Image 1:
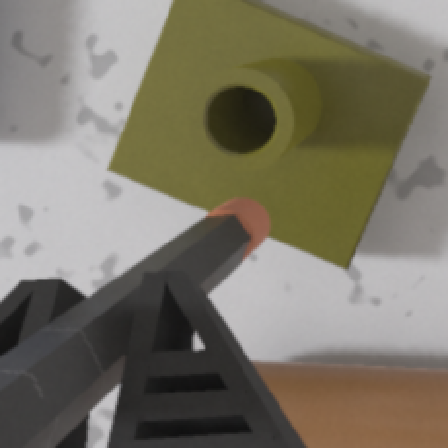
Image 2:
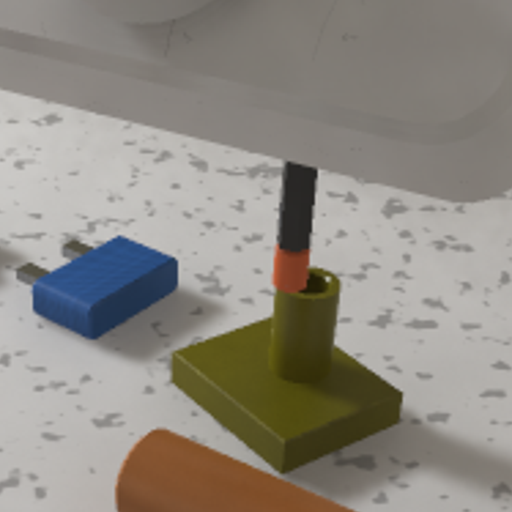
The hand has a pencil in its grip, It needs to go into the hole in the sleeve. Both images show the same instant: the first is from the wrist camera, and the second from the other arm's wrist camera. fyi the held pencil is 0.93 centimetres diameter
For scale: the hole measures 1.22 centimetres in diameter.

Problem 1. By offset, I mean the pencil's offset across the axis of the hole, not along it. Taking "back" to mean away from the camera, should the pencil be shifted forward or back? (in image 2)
back
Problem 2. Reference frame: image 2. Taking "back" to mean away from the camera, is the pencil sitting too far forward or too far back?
too far forward
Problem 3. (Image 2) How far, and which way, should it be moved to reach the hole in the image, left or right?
5 mm right
